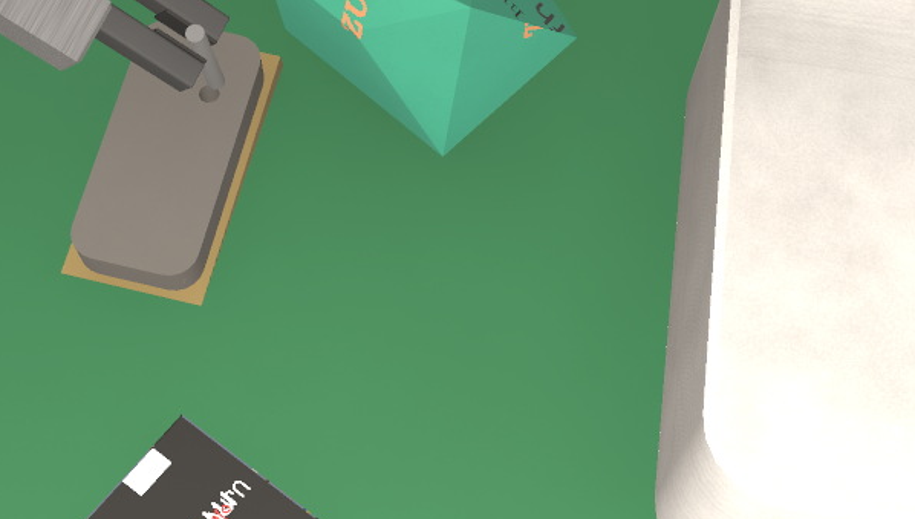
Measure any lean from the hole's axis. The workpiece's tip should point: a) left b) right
a
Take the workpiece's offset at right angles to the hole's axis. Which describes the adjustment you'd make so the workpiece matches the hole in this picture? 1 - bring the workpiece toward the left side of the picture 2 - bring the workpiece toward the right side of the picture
1
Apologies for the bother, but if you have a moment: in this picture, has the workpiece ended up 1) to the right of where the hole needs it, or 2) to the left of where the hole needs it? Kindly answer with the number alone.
1
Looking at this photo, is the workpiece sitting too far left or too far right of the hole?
It's sitting too far right.
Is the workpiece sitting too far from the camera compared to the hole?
Yes
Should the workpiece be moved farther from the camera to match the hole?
No
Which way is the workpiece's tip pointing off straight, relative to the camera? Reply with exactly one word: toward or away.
away
